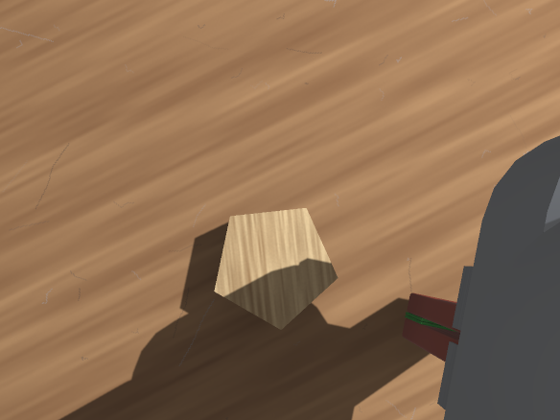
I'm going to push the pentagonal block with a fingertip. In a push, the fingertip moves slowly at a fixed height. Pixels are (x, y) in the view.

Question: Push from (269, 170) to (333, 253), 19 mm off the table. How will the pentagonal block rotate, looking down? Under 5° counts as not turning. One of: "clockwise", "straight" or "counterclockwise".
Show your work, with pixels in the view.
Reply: In the view, it goes mostly down.
The center of mass is at (273, 263).
The push's line passes right of the center of mass.
Pushing down, right of the center of mass, turns it clockwise.
Answer: clockwise
